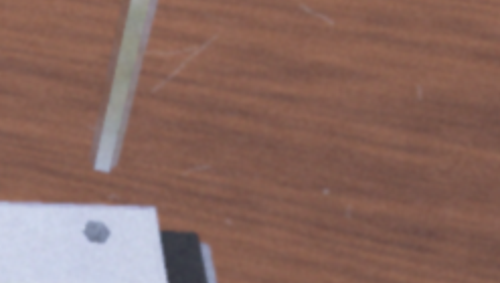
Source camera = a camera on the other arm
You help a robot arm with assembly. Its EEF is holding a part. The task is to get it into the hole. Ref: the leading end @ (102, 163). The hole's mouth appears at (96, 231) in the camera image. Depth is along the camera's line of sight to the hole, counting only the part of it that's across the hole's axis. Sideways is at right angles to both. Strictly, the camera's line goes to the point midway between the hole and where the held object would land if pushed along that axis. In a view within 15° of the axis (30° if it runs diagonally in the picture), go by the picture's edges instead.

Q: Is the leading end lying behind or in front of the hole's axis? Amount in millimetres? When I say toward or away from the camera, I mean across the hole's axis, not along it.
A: behind, 8.3 mm
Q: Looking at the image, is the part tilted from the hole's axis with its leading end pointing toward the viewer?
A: yes
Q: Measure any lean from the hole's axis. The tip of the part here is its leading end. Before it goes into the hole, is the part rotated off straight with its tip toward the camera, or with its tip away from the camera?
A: It's rotated with its tip toward the camera.
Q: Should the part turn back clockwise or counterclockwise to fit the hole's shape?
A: counterclockwise
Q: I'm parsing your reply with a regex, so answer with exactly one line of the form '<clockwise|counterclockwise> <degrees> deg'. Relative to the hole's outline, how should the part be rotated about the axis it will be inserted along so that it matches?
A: counterclockwise 14 deg
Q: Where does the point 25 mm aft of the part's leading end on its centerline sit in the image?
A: (131, 34)
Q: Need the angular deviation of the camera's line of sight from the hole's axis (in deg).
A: 33°
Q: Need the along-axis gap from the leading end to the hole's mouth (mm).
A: 6.7 mm
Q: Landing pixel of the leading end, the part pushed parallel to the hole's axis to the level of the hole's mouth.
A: (94, 186)
